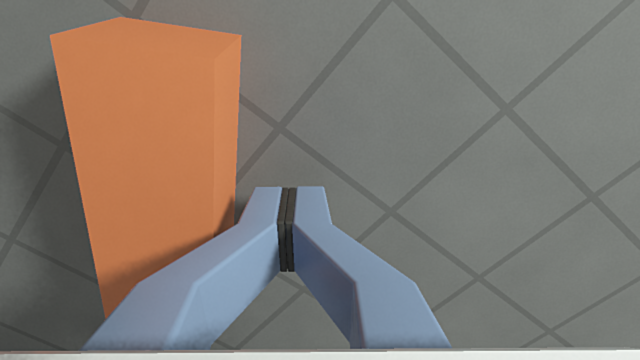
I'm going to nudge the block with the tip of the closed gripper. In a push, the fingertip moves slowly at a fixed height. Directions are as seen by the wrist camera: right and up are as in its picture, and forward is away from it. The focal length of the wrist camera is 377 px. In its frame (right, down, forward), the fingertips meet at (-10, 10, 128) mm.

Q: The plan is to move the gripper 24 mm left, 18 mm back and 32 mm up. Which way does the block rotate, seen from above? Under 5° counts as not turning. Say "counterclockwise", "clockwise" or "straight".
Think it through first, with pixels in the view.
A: The push goes from (290, 210) to (204, 105).
In the view, it goes mostly up.
The center of mass is at (170, 190).
The push's line passes right of the center of mass.
Pushing up, right of the center of mass, turns it counterclockwise.
Answer: counterclockwise
